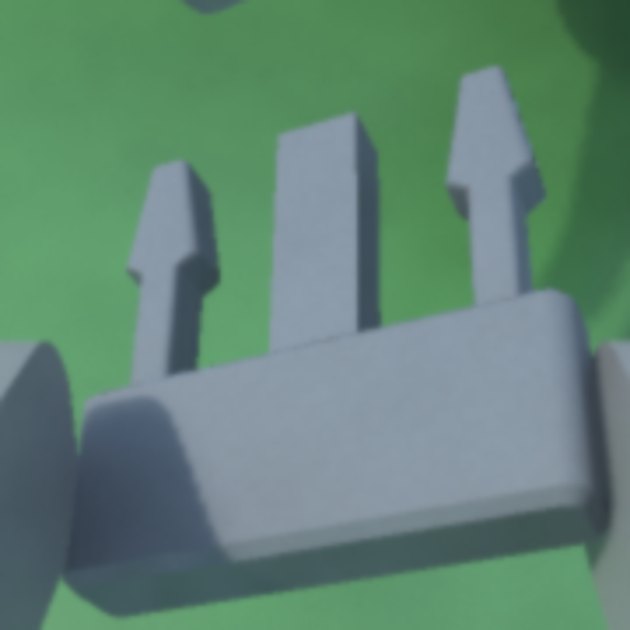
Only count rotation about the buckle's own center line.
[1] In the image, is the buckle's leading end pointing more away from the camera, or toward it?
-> Away
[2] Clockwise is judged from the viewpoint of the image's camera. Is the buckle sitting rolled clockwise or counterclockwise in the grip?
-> Counterclockwise
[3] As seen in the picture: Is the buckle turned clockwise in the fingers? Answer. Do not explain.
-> No
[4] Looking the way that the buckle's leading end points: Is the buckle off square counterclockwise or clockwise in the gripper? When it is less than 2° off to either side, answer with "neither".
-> Counterclockwise
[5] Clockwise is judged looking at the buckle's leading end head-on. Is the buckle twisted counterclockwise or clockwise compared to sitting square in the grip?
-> Clockwise
